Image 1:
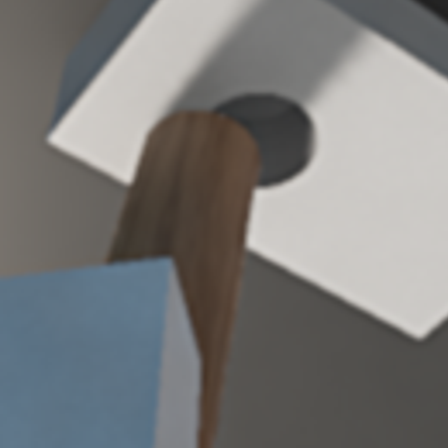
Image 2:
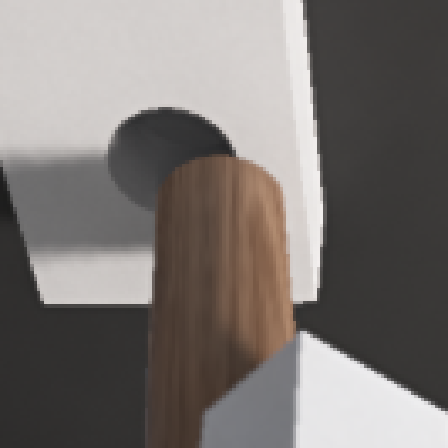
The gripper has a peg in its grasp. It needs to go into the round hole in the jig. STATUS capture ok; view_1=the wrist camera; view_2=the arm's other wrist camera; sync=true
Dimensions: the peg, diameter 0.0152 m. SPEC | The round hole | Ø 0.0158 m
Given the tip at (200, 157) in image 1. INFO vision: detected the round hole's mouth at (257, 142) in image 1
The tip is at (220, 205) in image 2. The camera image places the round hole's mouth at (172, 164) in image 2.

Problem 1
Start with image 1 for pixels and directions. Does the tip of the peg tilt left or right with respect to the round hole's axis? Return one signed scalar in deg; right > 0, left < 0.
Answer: 8.7

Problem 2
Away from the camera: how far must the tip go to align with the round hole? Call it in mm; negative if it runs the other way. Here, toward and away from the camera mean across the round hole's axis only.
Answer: -1.0

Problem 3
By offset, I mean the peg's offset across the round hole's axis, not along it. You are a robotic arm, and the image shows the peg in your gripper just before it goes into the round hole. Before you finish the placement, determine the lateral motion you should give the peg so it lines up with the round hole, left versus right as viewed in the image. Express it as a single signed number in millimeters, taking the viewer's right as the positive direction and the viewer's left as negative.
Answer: +7.3 mm

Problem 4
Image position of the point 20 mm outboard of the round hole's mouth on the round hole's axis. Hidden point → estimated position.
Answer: (265, 252)

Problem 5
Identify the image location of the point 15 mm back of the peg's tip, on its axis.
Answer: (180, 241)

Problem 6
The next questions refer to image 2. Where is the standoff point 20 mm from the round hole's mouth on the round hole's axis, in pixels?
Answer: (141, 273)

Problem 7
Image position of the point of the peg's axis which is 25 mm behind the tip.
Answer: (222, 368)

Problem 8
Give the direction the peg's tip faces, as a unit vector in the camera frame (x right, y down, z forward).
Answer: [-0.09, -0.60, 0.80]

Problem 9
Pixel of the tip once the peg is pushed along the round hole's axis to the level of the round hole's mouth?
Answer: (222, 198)

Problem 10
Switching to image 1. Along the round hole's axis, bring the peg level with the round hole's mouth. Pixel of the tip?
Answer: (200, 150)

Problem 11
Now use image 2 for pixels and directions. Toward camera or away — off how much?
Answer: 3.1 mm away from the camera.

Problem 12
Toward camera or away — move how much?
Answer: 3.1 mm toward the camera.

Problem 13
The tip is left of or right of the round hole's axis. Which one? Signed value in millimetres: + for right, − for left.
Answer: 6.7

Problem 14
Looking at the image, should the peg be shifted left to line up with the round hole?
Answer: Yes
